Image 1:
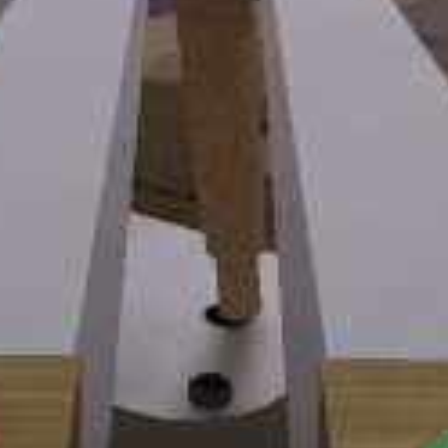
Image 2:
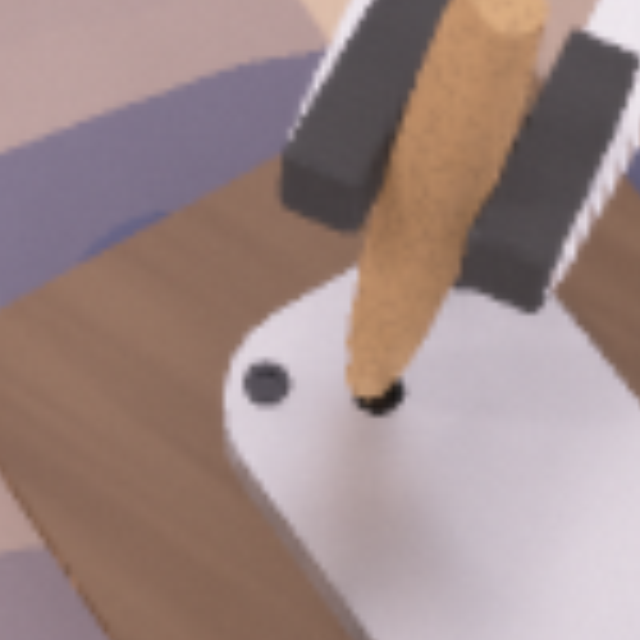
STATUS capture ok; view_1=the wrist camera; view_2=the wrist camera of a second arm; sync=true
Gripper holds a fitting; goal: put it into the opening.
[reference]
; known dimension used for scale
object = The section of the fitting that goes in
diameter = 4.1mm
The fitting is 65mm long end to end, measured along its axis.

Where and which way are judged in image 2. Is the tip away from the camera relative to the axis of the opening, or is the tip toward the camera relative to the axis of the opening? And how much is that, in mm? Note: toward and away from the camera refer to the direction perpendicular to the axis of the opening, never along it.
1 mm away
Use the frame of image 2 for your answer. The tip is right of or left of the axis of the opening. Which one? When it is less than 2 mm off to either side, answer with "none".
none
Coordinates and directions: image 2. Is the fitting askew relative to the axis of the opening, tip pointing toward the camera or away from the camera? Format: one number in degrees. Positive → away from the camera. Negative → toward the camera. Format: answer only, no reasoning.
6
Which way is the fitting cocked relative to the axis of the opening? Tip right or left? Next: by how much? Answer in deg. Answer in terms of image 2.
4 degrees left
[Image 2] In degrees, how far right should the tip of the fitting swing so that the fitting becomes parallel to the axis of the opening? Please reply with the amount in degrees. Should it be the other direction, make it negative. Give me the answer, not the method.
4
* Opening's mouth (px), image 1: (227, 314)
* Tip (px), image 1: (240, 311)
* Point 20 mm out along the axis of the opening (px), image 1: (230, 118)
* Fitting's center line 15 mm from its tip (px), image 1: (227, 159)
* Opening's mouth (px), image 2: (378, 390)
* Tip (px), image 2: (367, 376)
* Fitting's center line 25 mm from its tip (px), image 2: (409, 262)
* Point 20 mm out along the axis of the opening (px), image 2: (396, 277)
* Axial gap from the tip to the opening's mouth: 1 mm
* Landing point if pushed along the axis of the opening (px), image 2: (367, 380)
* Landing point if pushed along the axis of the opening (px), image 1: (240, 317)
